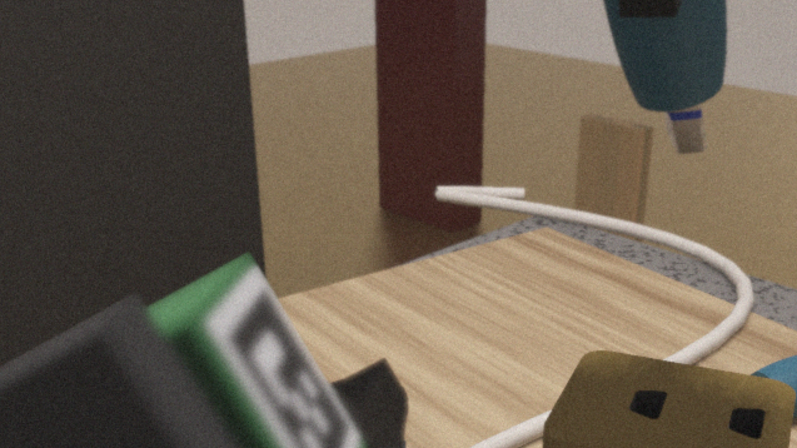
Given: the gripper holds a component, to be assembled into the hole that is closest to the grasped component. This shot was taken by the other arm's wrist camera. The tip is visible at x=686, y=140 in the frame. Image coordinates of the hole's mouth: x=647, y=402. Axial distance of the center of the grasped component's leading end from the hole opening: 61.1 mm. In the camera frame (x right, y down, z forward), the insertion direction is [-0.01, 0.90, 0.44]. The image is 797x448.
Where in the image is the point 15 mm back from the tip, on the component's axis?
x=675, y=71
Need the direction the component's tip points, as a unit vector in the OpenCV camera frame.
[0.28, 0.73, 0.62]
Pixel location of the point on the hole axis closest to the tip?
x=678, y=136
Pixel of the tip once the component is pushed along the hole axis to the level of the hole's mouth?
x=654, y=409
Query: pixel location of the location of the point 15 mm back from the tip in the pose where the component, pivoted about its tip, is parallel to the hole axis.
x=695, y=62
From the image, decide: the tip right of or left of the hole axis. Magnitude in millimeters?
1.6 mm right
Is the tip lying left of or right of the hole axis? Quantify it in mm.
1.6 mm right
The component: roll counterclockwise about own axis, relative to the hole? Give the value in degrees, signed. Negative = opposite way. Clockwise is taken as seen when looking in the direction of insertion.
22
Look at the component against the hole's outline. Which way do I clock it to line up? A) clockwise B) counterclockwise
A
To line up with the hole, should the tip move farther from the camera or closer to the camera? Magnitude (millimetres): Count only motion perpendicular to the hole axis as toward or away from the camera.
2.7 mm farther
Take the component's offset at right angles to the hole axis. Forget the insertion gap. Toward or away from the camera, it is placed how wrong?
Too much toward the camera
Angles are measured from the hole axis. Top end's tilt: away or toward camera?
toward
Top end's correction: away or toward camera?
away
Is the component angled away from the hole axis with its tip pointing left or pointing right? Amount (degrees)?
13° right
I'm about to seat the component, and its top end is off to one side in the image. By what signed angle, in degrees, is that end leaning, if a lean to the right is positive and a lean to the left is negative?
-13°
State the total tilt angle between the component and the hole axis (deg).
22
